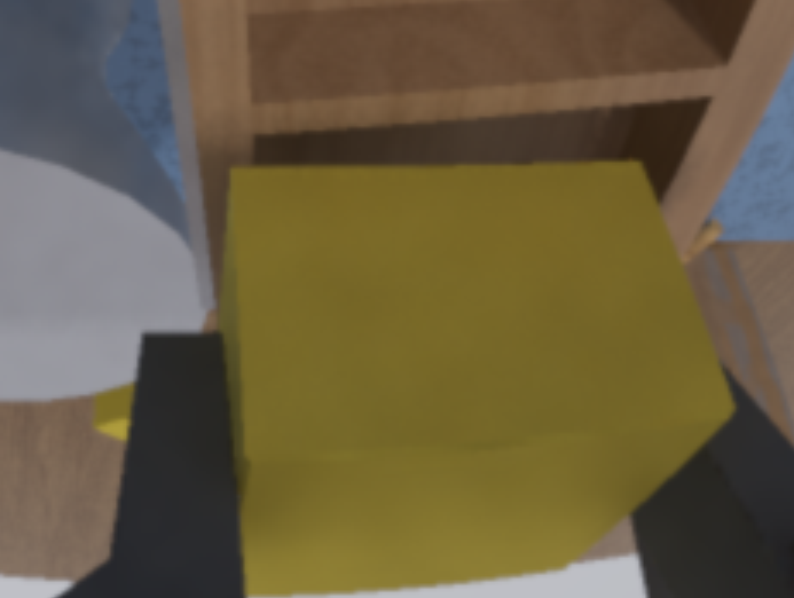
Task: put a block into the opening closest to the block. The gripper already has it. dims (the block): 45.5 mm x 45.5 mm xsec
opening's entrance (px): x=462, y=250
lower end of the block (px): x=406, y=285
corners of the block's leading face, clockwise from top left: x=236, y=167, x=631, y=160, x=519, y=364, x=217, y=377
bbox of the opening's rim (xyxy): [252, 95, 714, 358]
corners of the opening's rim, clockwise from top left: x=252, y=134, x=714, y=95, x=595, y=323, x=260, y=358
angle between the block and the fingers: 22.8°
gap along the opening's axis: 4 mm
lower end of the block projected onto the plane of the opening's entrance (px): x=400, y=255
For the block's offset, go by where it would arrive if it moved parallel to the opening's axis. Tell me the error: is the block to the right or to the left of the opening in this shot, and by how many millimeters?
To the left, 8 millimeters
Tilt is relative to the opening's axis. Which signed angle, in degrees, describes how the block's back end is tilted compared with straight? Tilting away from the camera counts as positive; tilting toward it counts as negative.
-3.8°
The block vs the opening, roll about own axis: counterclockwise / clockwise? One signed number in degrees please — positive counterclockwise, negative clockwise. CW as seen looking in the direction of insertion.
-5.7
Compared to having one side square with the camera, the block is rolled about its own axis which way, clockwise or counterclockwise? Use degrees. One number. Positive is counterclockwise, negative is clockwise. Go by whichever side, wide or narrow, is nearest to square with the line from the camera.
-17.4
